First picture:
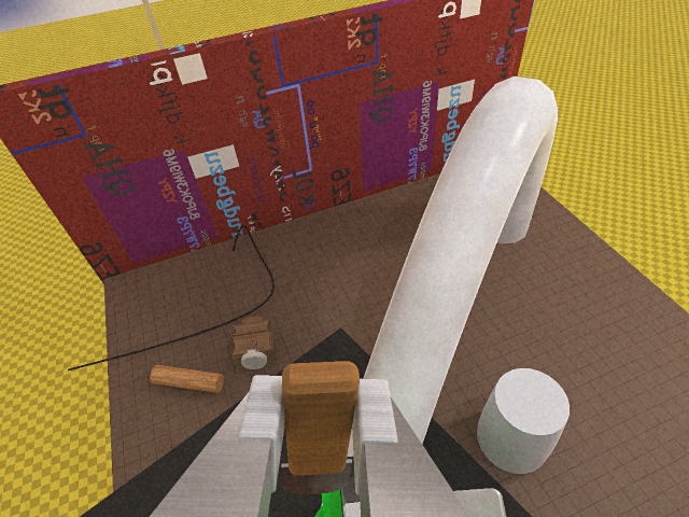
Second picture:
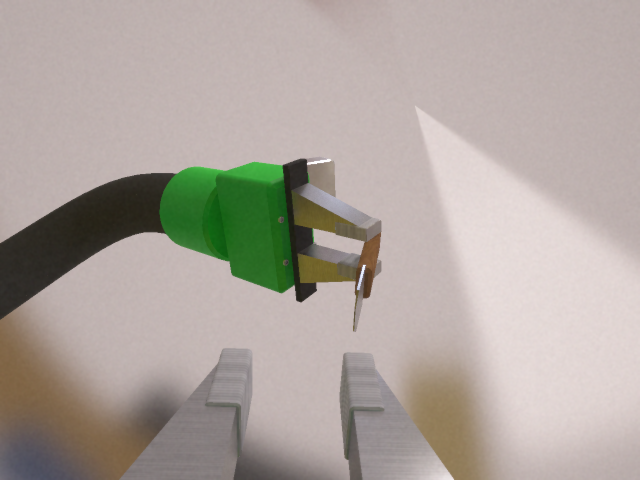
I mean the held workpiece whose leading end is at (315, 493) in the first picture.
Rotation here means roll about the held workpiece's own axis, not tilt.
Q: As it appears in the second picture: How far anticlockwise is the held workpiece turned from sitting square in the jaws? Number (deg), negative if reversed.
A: -5
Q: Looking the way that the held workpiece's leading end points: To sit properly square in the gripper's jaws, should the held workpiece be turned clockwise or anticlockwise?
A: Clockwise
